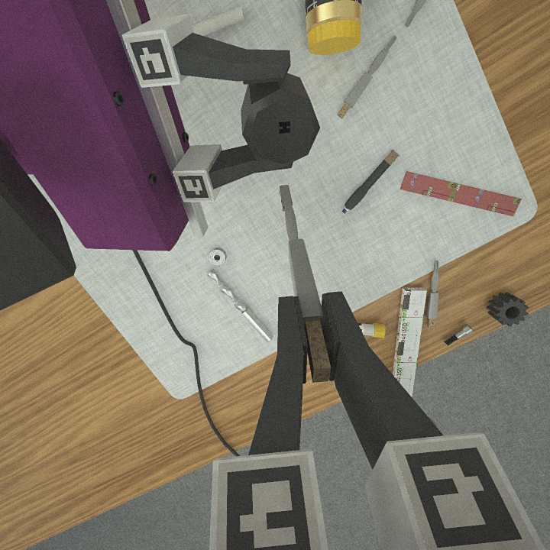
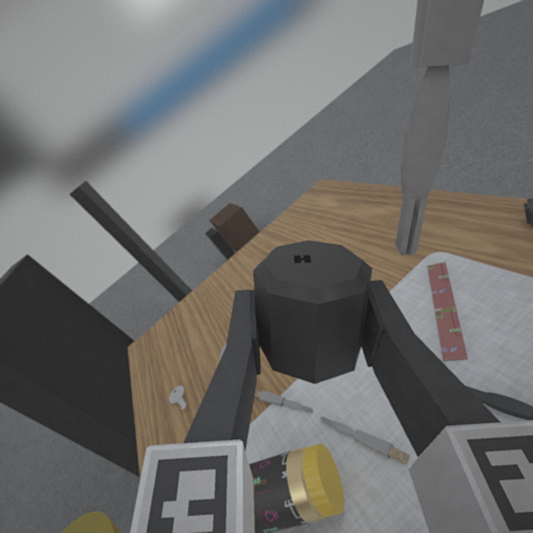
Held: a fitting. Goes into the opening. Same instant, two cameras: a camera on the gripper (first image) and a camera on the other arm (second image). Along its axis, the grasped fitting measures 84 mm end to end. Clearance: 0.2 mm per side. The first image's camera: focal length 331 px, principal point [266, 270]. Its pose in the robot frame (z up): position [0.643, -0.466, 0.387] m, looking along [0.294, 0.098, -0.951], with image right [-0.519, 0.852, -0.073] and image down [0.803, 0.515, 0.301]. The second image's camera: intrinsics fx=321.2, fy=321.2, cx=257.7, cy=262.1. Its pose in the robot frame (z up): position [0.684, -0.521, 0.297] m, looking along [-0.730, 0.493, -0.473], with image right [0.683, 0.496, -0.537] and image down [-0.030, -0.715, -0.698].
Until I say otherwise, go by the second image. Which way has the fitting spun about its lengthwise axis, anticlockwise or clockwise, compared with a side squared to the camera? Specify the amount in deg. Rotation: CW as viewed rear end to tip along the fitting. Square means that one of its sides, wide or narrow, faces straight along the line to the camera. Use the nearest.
Can't tell exactly from this view: probably between 9 degrees anticlockwise and 37 degrees anticlockwise. I'd look again from closer, or from another side.
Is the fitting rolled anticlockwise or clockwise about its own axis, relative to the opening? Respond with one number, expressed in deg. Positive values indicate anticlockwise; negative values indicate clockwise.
0
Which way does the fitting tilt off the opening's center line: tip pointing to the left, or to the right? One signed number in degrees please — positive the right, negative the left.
0
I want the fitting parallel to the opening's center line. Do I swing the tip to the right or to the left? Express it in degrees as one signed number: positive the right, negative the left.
0
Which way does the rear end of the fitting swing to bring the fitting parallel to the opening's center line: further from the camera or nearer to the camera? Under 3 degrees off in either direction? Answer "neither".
neither
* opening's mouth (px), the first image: [284, 127]
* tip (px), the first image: [283, 187]
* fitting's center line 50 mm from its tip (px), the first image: [301, 273]
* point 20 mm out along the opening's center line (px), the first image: [291, 153]
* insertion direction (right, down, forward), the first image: [-0.08, -0.72, 0.69]
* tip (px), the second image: [404, 253]
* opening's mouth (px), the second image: [302, 258]
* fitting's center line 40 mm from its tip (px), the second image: [439, 57]
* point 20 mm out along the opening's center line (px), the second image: [303, 179]
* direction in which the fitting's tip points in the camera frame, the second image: [0.06, 0.88, 0.48]
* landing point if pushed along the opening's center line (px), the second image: [403, 258]
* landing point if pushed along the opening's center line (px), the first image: [283, 185]
